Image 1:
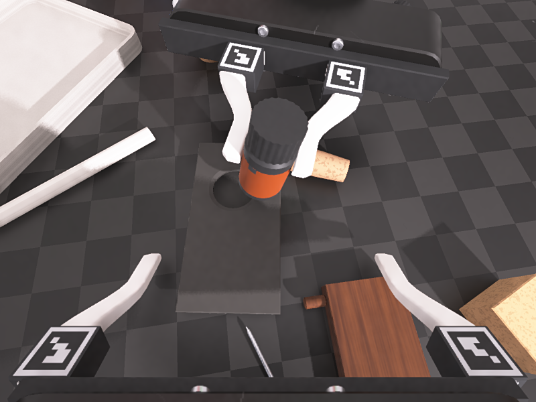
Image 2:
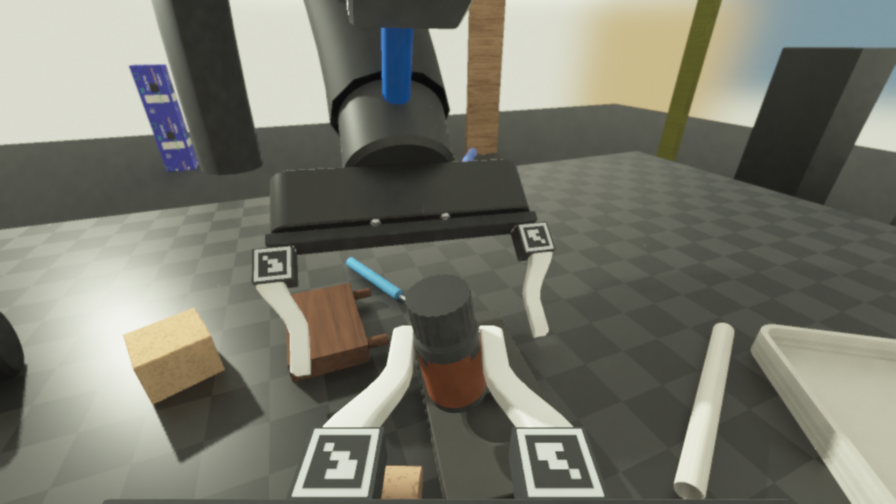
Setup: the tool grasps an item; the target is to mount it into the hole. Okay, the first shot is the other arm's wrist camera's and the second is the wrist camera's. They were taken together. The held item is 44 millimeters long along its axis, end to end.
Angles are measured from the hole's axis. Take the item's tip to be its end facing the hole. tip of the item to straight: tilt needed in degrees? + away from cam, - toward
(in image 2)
-4°

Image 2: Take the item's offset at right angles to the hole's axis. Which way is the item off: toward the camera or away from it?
Toward the camera, 2 mm.

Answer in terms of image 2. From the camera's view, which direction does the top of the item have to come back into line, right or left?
Right

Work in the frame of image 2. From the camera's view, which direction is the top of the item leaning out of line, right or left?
Left
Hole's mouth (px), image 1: (233, 187)
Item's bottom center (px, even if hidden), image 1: (259, 182)
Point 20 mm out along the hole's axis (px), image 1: (229, 168)
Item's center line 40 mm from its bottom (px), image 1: (277, 128)
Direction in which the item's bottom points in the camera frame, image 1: [-0.18, 0.40, 0.90]
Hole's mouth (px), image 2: (496, 414)
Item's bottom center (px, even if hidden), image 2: (458, 390)
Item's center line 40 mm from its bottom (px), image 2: (439, 304)
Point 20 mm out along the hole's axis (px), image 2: (499, 375)
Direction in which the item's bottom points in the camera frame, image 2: [0.15, 0.84, 0.52]
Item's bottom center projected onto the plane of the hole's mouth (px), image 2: (457, 414)
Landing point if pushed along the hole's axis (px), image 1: (260, 193)

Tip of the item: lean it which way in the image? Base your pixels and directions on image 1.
Right

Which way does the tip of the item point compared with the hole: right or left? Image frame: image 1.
Left
